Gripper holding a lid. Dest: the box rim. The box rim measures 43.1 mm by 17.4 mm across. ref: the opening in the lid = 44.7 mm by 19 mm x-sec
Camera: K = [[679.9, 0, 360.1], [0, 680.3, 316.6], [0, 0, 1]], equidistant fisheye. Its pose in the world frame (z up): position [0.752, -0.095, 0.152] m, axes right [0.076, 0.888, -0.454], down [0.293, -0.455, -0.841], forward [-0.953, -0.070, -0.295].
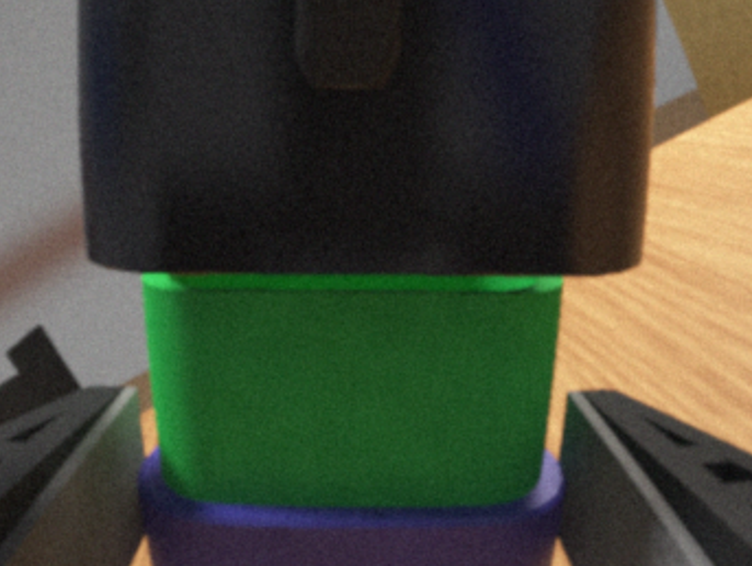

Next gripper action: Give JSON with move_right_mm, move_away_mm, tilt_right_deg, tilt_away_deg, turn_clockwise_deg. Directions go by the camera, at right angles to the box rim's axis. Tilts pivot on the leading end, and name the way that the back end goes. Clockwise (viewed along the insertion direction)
{"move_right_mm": -1.1, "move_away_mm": 10.6, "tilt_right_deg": 0, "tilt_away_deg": 0, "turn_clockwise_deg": 0}
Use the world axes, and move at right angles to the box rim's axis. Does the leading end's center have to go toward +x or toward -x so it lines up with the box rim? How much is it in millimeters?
-x, 10.6 mm
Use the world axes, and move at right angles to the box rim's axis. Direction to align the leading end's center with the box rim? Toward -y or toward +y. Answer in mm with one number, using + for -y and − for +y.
0.3
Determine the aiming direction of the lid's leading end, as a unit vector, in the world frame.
[0.00, -0.46, -0.89]
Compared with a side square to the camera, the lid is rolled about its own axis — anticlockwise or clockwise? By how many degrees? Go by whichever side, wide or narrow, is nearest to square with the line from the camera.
anticlockwise, 1 degree
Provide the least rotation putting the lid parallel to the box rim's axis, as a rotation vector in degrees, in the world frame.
[0, 0, 0]
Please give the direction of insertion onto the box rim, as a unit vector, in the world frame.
[0.00, -0.46, -0.89]
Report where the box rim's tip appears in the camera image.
[352, 270]
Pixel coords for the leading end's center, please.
[365, 246]
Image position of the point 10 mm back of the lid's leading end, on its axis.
[366, 127]
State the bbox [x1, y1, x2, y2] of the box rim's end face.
[141, 252, 561, 293]
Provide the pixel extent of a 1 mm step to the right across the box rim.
9.8
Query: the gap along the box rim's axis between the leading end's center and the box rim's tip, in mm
4.6 mm
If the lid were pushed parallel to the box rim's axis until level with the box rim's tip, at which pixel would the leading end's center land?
[364, 298]
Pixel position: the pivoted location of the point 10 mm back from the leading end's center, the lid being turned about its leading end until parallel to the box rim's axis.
[366, 127]
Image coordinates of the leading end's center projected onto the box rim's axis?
[353, 225]
